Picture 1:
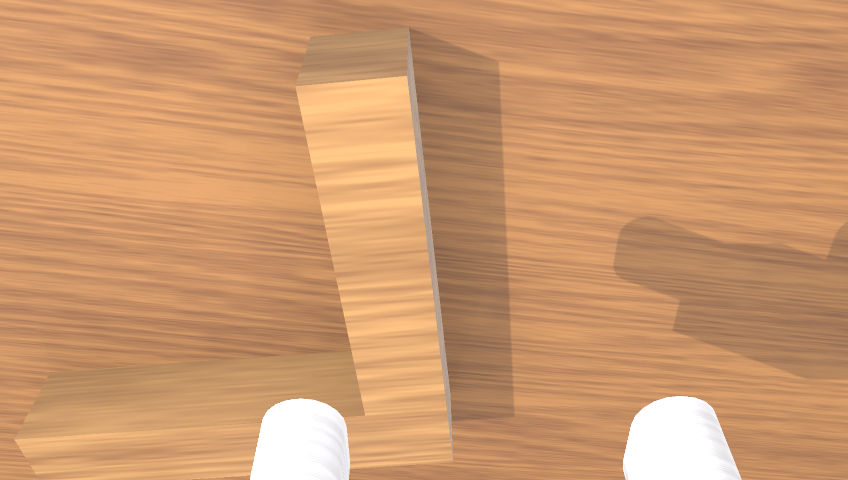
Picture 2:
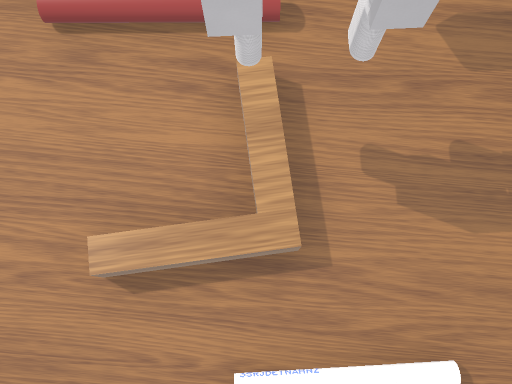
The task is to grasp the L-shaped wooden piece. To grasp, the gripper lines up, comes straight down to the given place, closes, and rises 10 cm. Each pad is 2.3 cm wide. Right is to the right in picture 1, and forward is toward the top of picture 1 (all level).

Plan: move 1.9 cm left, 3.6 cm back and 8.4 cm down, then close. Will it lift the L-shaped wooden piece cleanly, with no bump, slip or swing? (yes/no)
yes

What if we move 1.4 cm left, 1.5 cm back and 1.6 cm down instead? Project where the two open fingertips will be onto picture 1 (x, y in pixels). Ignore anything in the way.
(285, 424) and (522, 423)

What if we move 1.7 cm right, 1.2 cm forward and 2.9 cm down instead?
(450, 274) and (697, 272)
